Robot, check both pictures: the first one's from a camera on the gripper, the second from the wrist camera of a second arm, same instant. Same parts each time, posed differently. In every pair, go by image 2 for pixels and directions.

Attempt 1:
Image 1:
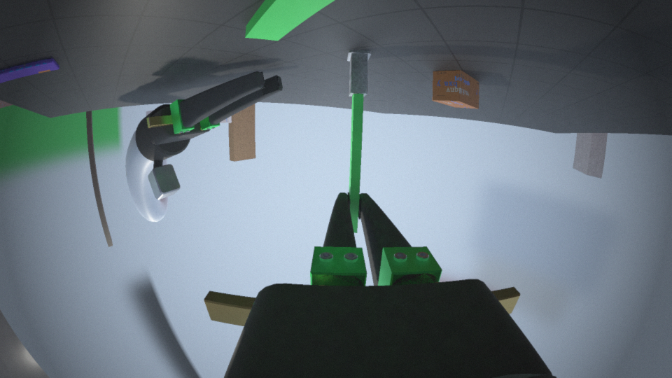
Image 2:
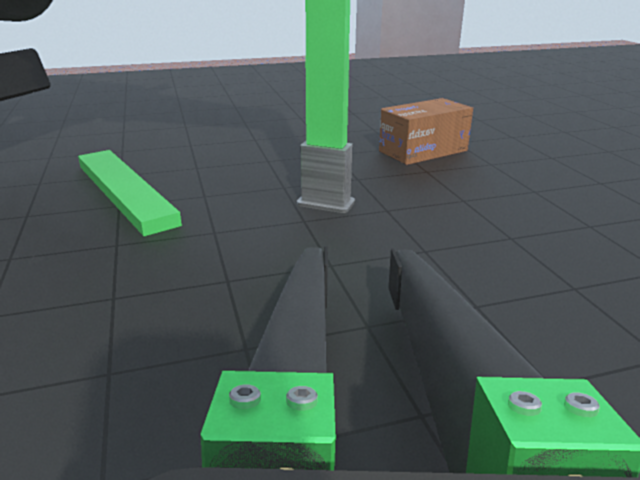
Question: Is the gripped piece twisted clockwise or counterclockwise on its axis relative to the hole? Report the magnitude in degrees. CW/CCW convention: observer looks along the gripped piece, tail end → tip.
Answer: 0 degrees

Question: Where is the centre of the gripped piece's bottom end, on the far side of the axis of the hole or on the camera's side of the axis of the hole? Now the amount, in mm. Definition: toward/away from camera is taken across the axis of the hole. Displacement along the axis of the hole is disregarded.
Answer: 0.0 mm

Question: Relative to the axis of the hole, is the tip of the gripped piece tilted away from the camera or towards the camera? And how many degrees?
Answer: 0 degrees

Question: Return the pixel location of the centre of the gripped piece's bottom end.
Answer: (326, 144)

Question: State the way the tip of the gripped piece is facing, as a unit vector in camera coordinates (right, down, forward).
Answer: [0.00, 0.88, 0.48]

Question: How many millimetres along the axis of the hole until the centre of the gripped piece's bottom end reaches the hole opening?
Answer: 0.1 mm

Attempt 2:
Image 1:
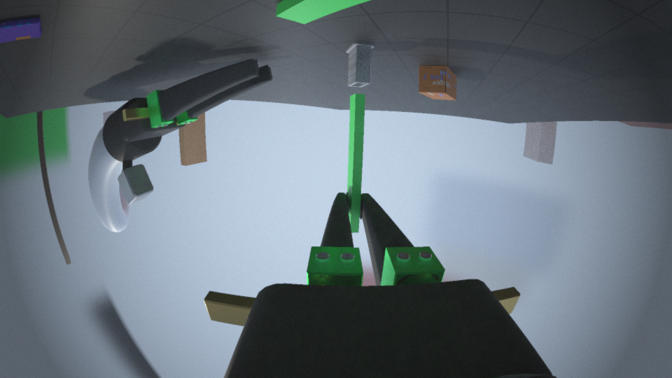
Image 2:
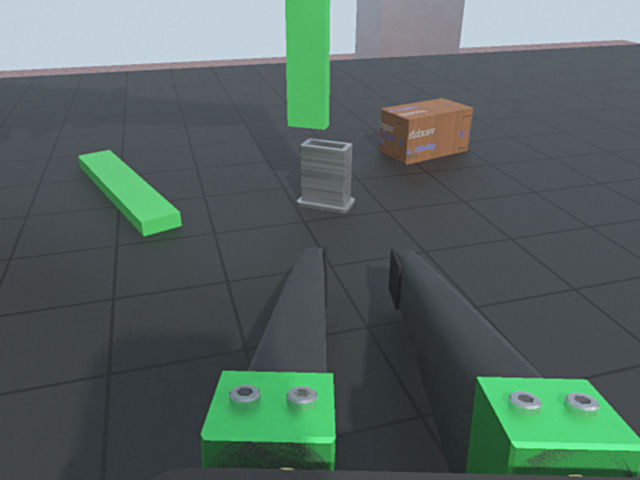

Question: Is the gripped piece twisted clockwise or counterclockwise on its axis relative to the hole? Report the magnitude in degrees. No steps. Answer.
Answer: Counterclockwise, 3 degrees

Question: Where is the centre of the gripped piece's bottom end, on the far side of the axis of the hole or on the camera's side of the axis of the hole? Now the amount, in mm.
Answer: Camera's side, 0.3 mm

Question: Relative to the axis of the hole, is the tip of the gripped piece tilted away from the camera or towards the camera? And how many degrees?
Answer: 0 degrees

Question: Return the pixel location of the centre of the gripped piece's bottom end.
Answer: (308, 125)

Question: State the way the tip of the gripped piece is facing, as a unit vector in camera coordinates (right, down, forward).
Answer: [0.00, 0.88, 0.48]

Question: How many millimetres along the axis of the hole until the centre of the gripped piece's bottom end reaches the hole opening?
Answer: 8.8 mm

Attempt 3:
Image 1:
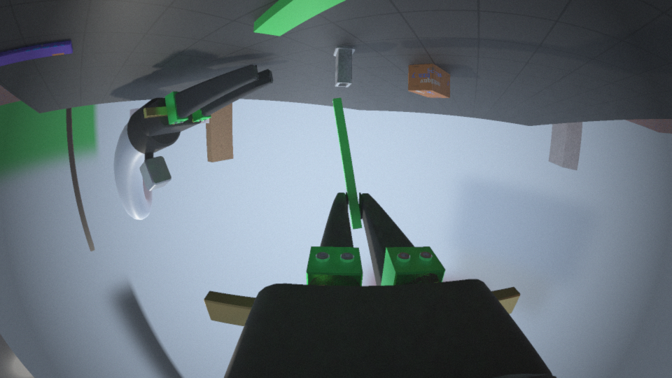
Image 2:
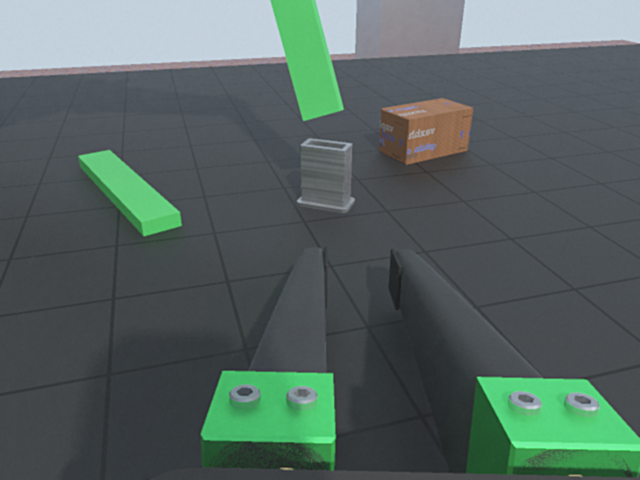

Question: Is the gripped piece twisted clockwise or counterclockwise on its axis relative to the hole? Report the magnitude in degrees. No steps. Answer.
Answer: Counterclockwise, 6 degrees

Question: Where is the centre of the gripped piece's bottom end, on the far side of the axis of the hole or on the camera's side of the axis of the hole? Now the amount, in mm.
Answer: Camera's side, 4.1 mm

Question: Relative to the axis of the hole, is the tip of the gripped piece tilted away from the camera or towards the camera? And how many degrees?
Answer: Towards, 15 degrees

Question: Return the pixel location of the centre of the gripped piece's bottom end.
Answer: (323, 115)

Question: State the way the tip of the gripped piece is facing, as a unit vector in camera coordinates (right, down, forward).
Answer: [0.26, 0.94, 0.22]

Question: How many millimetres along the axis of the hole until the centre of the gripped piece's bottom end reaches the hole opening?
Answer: 14.6 mm

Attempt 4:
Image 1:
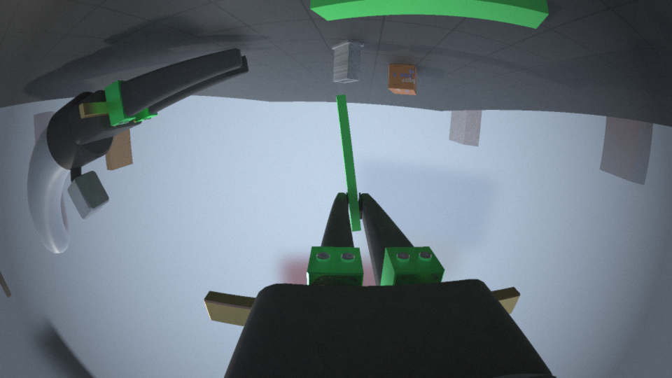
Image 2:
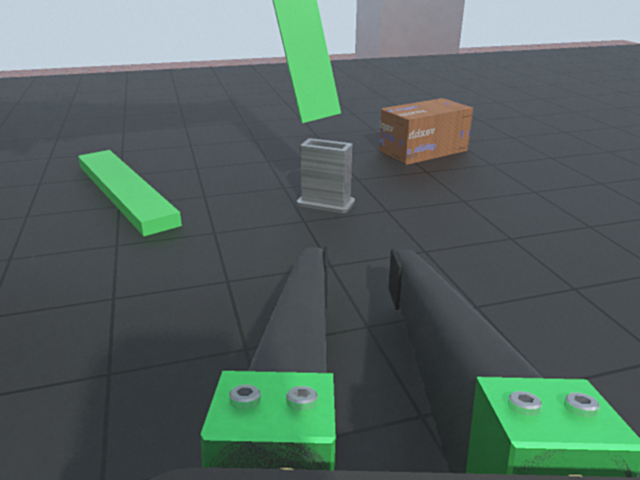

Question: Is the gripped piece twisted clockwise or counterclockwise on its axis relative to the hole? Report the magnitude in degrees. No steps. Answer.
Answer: Counterclockwise, 30 degrees

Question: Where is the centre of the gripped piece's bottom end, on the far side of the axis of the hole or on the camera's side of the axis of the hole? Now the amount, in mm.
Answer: Camera's side, 4.0 mm

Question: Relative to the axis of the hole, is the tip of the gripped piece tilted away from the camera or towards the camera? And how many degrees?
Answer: Towards, 7 degrees

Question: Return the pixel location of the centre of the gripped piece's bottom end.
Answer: (320, 117)

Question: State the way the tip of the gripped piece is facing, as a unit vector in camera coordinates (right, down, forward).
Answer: [0.22, 0.91, 0.35]

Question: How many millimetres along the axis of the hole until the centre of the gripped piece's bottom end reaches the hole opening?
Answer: 13.7 mm

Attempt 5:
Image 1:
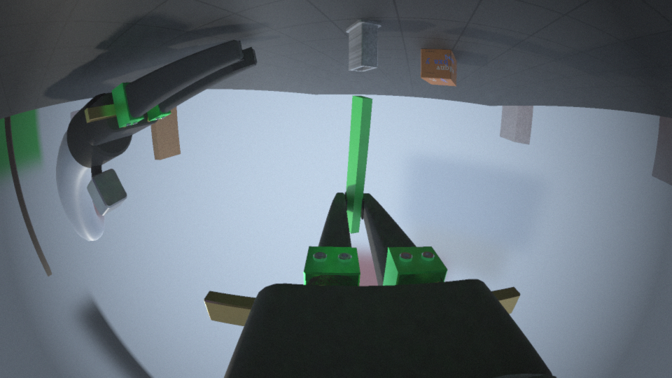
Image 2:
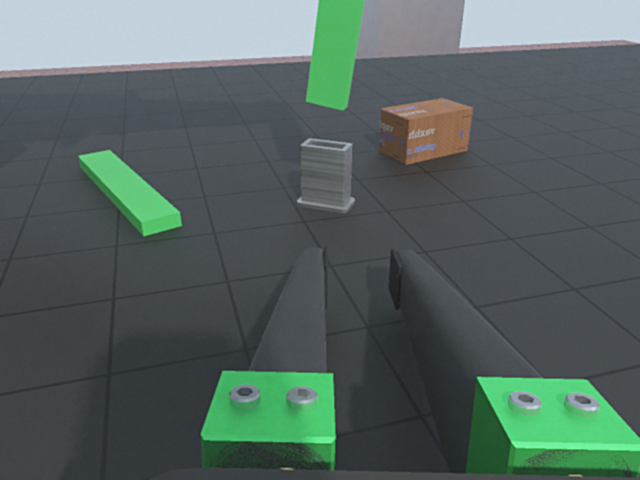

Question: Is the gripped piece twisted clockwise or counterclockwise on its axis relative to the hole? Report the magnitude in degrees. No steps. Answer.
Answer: Counterclockwise, 1 degree

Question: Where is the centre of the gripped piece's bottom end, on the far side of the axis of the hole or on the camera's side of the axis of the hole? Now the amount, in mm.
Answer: 0.0 mm

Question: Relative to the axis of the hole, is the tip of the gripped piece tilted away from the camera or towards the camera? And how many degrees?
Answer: Away, 2 degrees

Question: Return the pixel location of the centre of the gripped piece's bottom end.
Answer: (326, 104)

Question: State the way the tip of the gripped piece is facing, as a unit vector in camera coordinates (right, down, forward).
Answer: [-0.14, 0.85, 0.51]

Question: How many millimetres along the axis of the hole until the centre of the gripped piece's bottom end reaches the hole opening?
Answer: 18.3 mm
